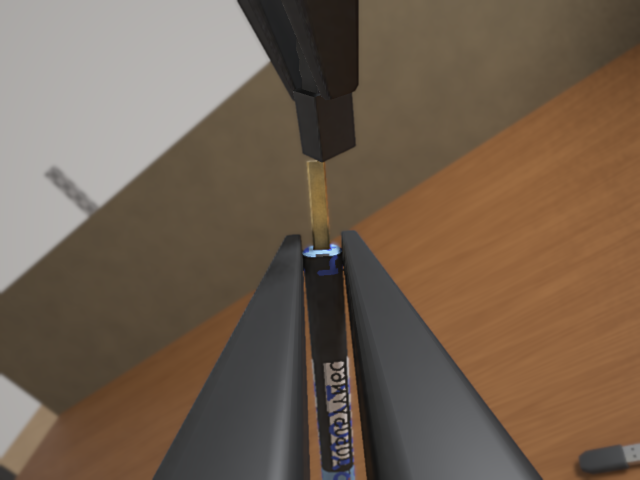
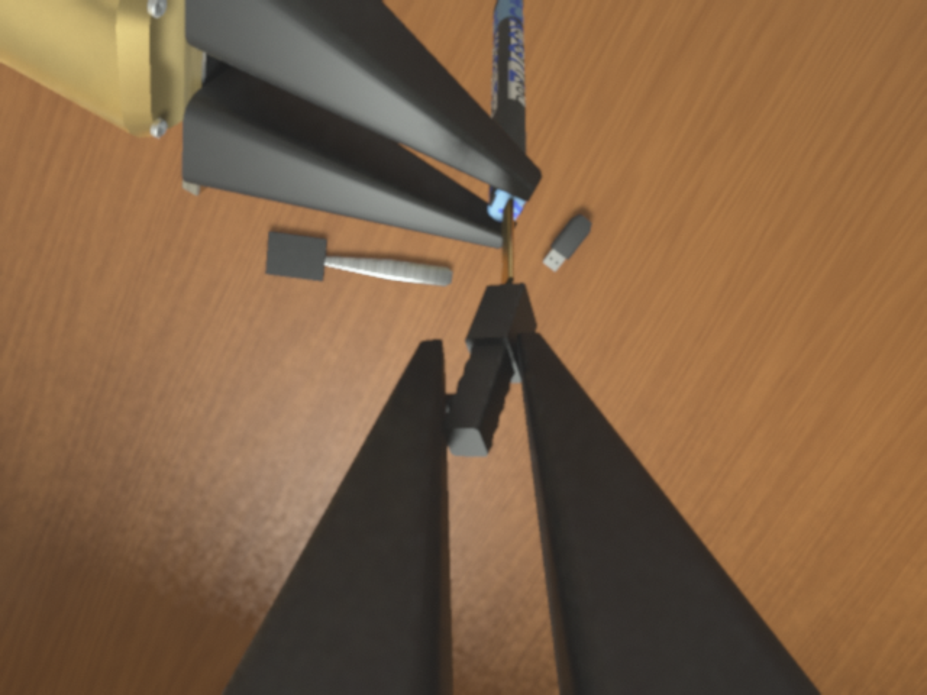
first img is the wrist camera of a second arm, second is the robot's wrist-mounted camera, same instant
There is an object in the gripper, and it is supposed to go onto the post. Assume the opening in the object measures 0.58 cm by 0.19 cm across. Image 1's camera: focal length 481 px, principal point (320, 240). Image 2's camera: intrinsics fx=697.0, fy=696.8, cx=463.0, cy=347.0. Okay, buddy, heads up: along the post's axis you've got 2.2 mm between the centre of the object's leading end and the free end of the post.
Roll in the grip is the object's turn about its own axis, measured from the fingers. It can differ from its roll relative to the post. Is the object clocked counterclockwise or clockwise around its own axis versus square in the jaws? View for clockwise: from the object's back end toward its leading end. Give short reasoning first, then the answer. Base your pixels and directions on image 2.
Across its leading end, its midline runs from (493, 306) to (532, 304)
Square in the fingers, that would run from (492, 303) to (532, 308)
So it's rolled about 13° counterclockwise
Answer: Counterclockwise
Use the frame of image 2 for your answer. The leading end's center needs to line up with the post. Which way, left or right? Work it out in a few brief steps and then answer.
Leading end at (512, 305), post at (507, 284)
Gap along the axis ≈ 2.2 mm
Pushed straight on, it lands at (512, 298)
Its miss has a component of 4.6 px right
Scale that way ≈ 4.17 px/mm
Offset = 4.6 / 4.17 = 1.1 mm
Answer: Left
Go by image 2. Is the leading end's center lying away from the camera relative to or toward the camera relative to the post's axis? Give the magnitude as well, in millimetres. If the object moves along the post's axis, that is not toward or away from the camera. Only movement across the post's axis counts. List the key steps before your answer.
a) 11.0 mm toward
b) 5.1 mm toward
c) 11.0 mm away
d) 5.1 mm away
Image 2: leading end at (512, 305), post at (507, 284)
Image 1: leading end at (329, 150), post at (315, 160)
Let g be the gap along the axis, d the offset away from image 2's camera, and s the offset to the right in image 2
s ≈ 1.1 mm
In image 2 it looks 5.1 mm out along the axis: 0.73 g + 0.68 d = 5.1
In image 1 it looks 4.3 mm across the axis (right is positive): 0.93 d - 0.37 s = 4.3
Solving: g = 2.3 mm, d = 5.1 mm
Answer: d
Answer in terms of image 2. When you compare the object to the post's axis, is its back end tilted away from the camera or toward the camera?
Toward
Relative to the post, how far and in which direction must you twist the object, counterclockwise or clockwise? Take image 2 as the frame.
Twist it 37° clockwise.
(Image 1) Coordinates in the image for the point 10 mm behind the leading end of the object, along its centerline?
(325, 118)
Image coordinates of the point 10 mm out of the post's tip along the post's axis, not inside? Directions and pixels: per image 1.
(313, 126)
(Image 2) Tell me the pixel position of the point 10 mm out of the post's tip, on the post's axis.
(507, 316)
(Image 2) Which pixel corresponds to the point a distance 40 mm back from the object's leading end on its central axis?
(468, 430)
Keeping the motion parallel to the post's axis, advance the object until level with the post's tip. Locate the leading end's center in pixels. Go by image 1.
(329, 157)
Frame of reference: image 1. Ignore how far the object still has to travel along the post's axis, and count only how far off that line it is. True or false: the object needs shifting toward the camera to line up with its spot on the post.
True
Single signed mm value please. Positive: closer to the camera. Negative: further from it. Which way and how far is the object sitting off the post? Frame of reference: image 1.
-3.0
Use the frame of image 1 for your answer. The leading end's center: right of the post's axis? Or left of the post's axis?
Right
